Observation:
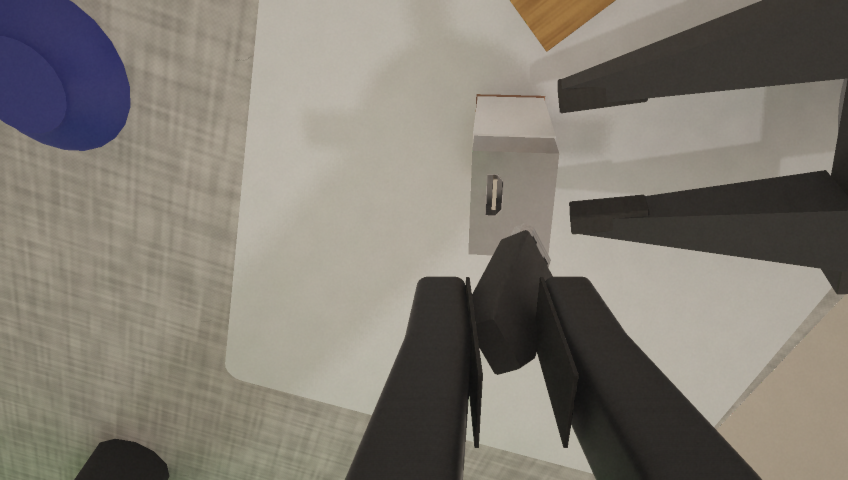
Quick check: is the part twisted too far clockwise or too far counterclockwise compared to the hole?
counterclockwise
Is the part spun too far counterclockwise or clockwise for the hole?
Counterclockwise
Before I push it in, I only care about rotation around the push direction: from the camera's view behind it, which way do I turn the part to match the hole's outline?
Clockwise
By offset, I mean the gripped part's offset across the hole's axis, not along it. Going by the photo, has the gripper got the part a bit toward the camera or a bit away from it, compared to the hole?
A bit toward the camera, 5 mm.
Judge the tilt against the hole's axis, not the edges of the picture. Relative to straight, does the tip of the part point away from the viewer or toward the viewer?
away
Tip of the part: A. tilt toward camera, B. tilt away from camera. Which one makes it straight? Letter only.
A
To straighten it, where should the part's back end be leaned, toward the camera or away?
It should be leaned away from the camera.
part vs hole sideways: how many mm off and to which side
11 mm, right
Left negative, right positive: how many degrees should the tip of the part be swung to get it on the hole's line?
-12.6°
